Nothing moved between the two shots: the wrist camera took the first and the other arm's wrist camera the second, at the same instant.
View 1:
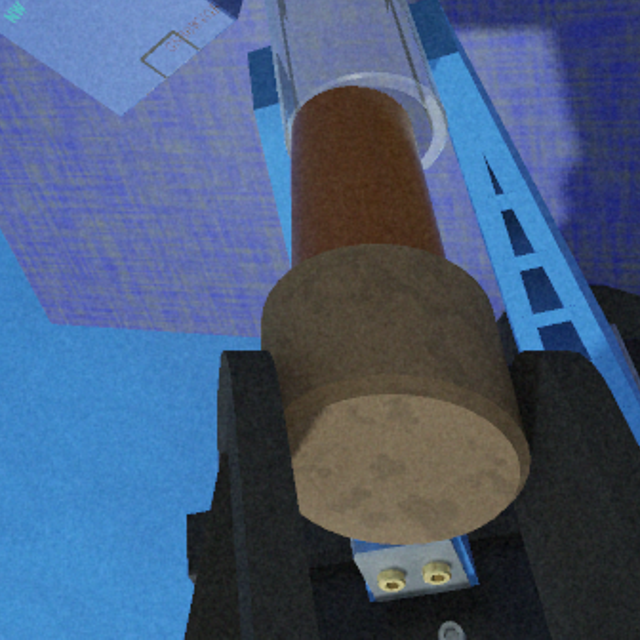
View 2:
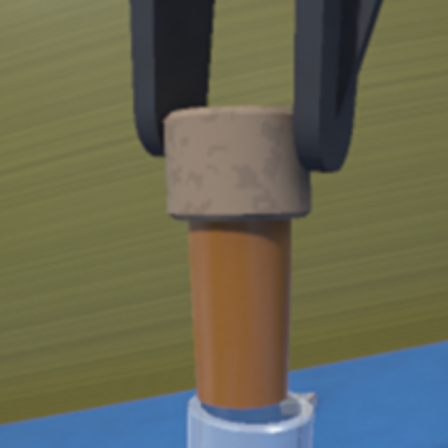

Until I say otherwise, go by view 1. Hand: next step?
Tilt the gripped stopper's rear end 3.4 deg right and 4.2 deg to the far side, pivoting on its tip. Move the gripped stopper 2 mm right and 2 mm to the far side. Then push it straight in.
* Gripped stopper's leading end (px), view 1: [351, 134]
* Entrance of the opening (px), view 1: [366, 137]
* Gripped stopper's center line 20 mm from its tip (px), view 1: [367, 259]
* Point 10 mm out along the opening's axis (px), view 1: [381, 198]
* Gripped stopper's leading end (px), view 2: [242, 395]
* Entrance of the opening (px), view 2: [251, 405]
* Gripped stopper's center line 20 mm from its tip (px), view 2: [240, 267]
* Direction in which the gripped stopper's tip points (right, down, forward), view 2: [0.03, 0.97, 0.22]
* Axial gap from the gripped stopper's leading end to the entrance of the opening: 1 mm
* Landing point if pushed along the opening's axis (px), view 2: [242, 400]
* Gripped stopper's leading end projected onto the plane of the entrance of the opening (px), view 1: [350, 129]
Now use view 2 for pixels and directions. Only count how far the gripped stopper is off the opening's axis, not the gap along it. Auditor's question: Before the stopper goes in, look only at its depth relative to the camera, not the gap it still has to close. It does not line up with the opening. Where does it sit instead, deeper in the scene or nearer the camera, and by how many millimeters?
Deeper in the scene, 2 mm
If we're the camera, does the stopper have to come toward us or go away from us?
toward us
